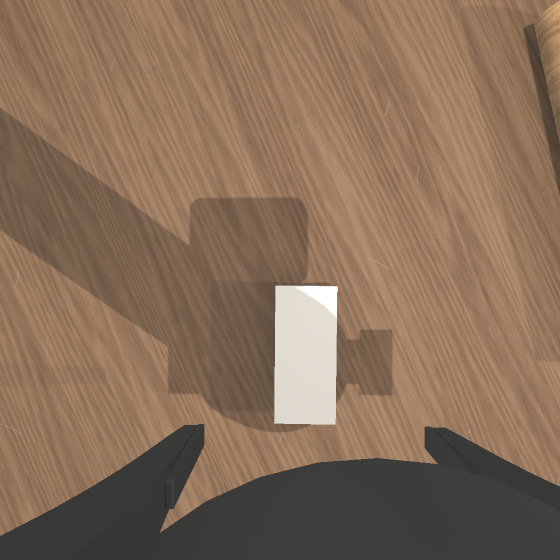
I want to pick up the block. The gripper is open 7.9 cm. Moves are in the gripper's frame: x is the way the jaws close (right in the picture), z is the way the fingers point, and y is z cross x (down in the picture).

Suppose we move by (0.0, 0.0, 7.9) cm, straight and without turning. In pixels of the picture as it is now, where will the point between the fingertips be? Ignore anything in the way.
(301, 368)

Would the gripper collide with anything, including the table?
Yes.

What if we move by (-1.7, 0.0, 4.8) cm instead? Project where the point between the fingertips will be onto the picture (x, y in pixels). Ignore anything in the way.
(272, 387)

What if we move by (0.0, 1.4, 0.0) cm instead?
(313, 474)

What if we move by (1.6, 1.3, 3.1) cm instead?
(342, 429)

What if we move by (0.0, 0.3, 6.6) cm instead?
(303, 381)

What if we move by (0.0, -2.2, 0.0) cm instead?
(313, 374)

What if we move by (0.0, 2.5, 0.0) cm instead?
(313, 503)

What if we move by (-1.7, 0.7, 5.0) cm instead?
(272, 397)
